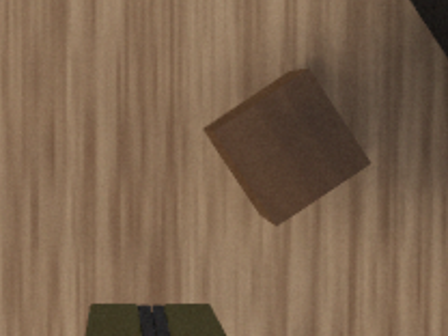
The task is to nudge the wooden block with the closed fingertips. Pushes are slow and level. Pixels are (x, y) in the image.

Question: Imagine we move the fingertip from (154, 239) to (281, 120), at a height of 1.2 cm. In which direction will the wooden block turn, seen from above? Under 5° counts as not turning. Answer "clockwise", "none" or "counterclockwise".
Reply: clockwise
